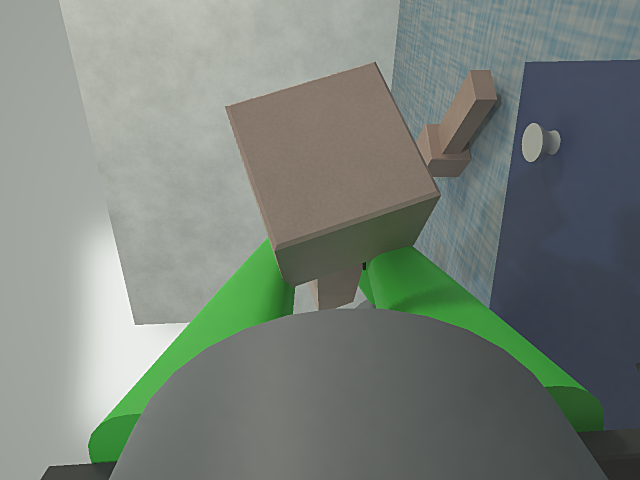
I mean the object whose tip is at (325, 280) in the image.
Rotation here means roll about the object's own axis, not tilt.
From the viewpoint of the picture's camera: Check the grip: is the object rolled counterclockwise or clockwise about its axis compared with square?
Counterclockwise
